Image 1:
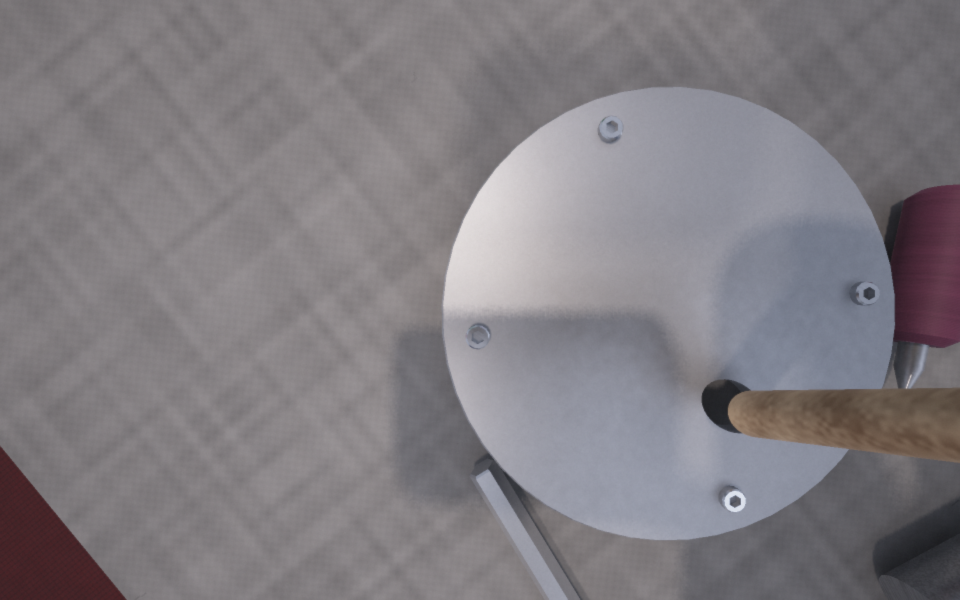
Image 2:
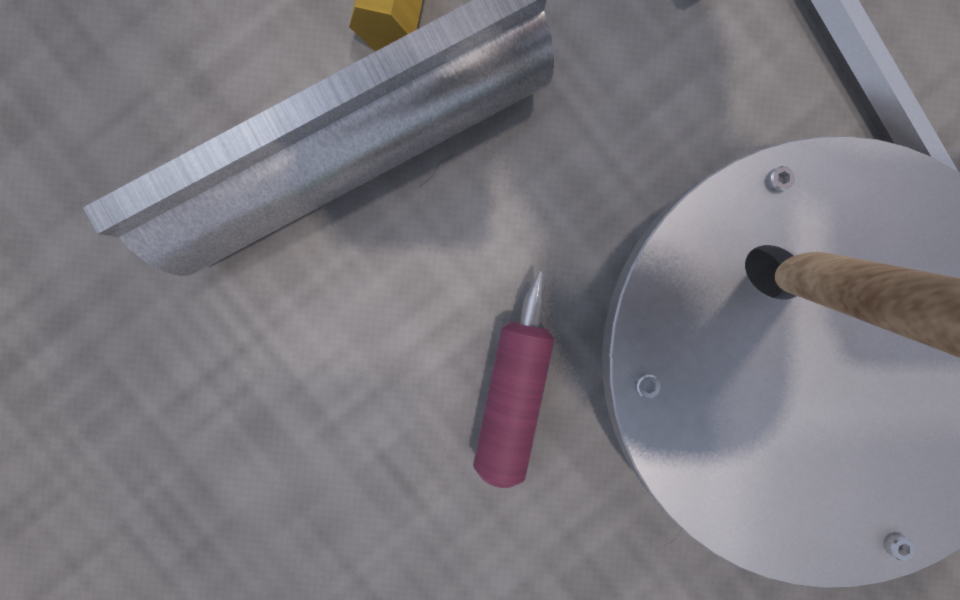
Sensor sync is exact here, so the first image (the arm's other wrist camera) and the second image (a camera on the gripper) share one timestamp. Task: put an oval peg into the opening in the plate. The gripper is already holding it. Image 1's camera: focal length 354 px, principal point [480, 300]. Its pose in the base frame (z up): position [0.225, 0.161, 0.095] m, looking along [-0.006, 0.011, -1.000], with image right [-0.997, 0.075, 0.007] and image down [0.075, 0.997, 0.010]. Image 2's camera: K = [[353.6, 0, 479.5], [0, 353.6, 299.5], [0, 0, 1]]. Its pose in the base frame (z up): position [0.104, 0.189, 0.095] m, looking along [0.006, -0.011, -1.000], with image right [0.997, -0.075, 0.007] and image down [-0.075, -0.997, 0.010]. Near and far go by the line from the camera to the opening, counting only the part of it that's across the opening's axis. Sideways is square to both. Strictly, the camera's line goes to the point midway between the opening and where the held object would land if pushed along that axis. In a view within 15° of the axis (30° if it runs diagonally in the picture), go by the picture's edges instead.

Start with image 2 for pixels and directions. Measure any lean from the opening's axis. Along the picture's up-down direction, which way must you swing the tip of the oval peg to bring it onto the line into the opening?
Downward
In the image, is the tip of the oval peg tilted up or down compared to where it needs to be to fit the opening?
up
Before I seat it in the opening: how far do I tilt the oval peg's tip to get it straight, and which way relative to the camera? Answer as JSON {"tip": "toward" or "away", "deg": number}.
{"tip": "toward", "deg": 11}
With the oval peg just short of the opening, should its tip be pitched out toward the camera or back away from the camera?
Out toward the camera
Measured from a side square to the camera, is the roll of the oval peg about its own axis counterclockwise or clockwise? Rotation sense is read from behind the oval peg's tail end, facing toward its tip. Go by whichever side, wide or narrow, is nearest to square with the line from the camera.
counterclockwise
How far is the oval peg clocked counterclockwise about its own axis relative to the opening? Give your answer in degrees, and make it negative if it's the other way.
33
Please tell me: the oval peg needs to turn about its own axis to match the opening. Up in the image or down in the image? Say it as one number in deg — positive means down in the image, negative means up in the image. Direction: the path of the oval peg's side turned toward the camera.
-33
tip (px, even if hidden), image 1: [752, 413]
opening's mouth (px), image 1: [732, 406]
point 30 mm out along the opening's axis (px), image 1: [889, 474]
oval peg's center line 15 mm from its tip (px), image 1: [836, 418]
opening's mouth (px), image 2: [775, 272]
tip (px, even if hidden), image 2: [808, 273]
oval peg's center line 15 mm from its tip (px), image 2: [875, 292]
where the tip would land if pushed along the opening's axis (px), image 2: [779, 275]
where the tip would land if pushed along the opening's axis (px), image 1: [728, 403]
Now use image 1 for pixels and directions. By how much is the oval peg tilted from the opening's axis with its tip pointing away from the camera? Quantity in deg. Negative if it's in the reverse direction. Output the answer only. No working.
-3
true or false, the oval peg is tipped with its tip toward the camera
true
